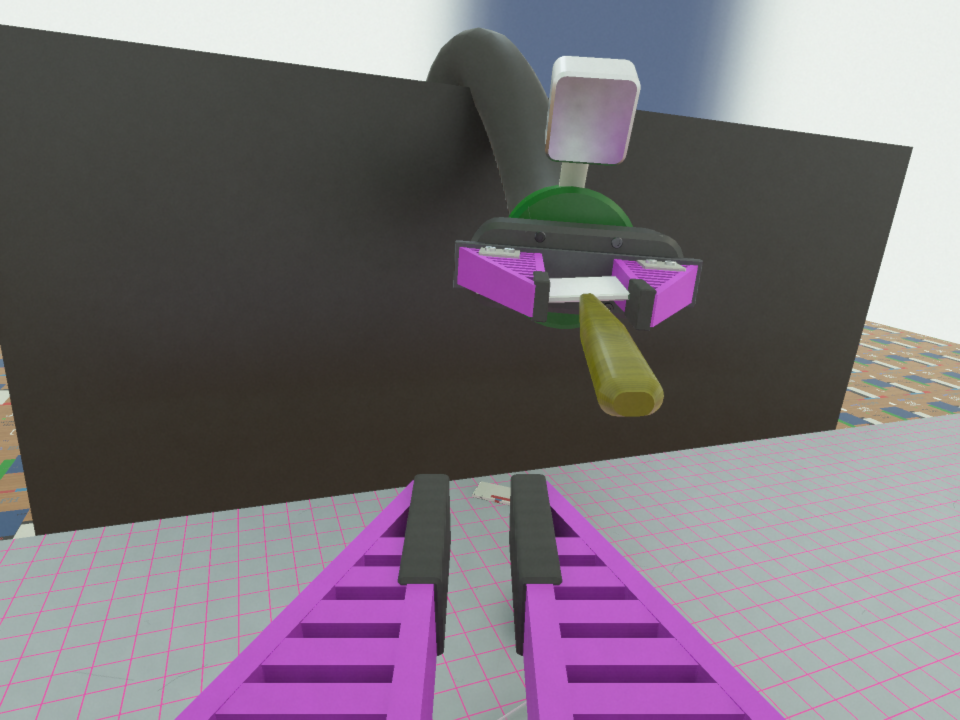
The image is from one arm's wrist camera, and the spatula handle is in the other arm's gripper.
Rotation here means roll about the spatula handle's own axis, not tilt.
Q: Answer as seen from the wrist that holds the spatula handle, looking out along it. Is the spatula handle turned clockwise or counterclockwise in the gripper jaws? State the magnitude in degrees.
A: 7° clockwise

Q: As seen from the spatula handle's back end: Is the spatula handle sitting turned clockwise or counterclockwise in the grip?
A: Clockwise

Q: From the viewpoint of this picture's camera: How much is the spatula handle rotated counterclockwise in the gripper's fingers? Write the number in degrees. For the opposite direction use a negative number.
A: 7

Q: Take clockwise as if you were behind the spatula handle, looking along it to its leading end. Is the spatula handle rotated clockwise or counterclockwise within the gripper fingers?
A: Clockwise
